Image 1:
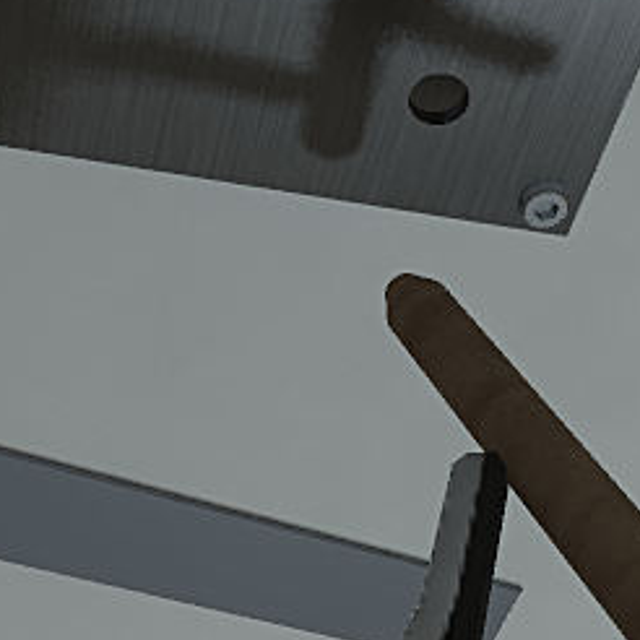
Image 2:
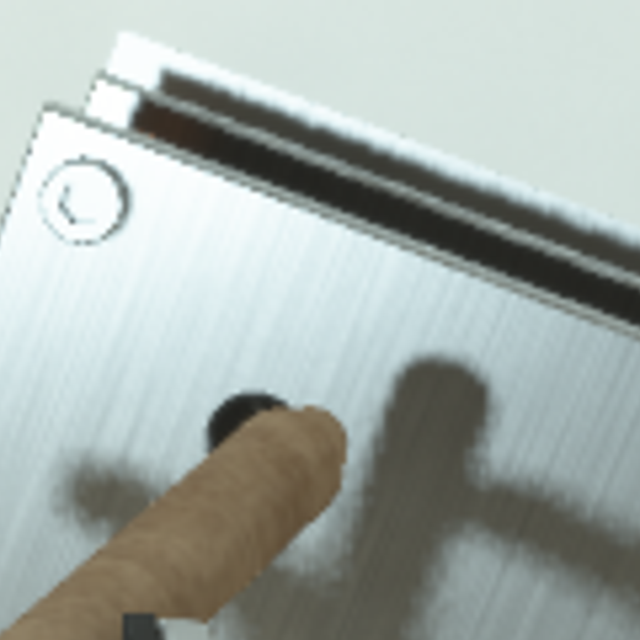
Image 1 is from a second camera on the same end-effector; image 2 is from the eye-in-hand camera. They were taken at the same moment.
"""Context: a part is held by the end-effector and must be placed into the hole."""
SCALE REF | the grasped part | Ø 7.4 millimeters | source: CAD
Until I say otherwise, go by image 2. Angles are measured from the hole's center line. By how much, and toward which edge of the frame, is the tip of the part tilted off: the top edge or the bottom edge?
10° toward the top edge
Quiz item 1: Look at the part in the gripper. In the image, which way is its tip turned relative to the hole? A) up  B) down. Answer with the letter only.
A
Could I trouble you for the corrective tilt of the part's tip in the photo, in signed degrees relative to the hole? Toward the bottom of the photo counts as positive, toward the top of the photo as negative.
+10°
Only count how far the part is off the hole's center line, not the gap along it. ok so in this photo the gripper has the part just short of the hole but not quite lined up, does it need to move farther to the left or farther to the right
farther to the left
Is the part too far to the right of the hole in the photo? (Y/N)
Y
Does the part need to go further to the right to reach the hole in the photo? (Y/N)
N
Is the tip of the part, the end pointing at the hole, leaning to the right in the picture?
Yes
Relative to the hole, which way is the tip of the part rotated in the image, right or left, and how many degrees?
Right, 17 degrees
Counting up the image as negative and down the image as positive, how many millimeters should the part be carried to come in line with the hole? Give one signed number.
+7 mm
